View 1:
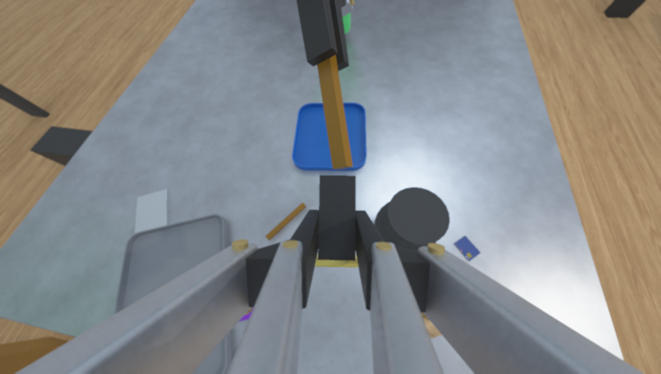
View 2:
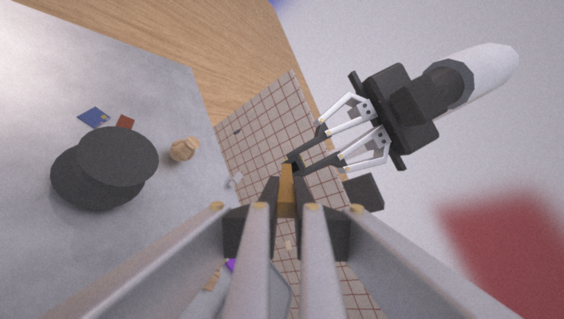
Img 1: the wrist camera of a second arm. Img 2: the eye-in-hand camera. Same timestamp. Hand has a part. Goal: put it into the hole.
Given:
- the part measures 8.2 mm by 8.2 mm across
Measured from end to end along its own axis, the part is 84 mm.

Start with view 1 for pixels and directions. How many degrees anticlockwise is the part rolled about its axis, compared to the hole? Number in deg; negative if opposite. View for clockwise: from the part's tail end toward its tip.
-29

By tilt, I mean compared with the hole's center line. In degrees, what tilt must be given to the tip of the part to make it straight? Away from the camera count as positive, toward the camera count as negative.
-2°

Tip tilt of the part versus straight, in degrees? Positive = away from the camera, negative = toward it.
+2°

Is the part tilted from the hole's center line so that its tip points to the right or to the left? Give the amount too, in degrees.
9° right

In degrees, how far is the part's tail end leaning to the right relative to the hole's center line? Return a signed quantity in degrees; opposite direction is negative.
-9

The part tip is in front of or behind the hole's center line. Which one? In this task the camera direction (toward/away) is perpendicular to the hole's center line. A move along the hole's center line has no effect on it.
behind
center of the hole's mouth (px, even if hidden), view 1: (337, 177)
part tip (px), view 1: (342, 167)
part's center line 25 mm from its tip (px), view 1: (336, 122)
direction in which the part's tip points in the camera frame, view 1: [0.15, 0.99, -0.05]
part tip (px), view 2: (286, 168)
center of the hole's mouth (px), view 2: (293, 167)
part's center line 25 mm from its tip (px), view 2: (286, 175)
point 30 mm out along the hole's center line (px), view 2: (290, 171)
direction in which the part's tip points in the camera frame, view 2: [0.03, -0.19, 0.98]
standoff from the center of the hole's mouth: 5.8 mm
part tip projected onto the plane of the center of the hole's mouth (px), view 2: (287, 167)
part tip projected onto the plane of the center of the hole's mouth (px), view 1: (342, 178)

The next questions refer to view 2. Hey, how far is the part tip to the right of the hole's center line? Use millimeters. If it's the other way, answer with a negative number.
-5.6
